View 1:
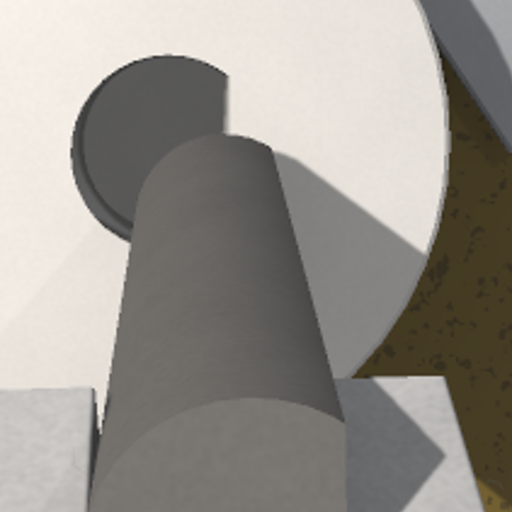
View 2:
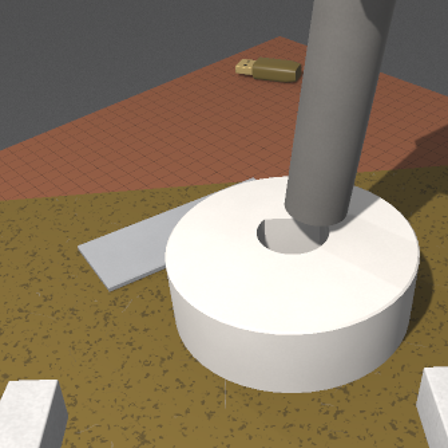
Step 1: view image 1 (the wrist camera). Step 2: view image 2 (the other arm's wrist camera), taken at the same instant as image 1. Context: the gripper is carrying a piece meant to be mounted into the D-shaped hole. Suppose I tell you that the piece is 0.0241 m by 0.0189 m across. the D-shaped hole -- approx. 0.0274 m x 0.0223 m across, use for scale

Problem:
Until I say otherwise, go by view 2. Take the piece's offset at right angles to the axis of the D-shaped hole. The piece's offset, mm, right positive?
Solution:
8.6 mm

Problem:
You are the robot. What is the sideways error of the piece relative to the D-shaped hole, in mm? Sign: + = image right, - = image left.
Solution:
+8.6 mm

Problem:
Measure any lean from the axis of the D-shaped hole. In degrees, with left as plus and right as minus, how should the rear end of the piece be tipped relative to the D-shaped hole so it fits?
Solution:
+8°

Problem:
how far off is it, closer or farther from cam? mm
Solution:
farther, 7.8 mm

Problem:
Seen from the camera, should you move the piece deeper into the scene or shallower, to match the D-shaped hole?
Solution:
Shallower
